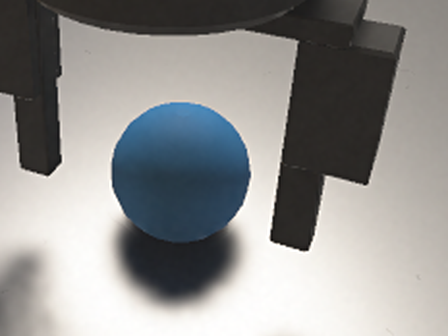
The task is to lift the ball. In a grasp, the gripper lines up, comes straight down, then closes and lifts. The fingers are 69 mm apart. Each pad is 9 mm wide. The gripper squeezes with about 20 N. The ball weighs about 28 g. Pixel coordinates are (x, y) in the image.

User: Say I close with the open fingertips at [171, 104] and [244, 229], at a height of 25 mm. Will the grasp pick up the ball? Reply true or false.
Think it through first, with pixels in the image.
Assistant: Way in: clear.
The fingers overlap it by 19 mm from their tips.
Width at the pads: 41 mm
Once gripped, the pads press on it about 20° from head-on.
Weight: about 28 g
Center of mass: [180, 171], 8 mm horizontally from the middle of where it's gripped
The pads can hold that.
Answer: true
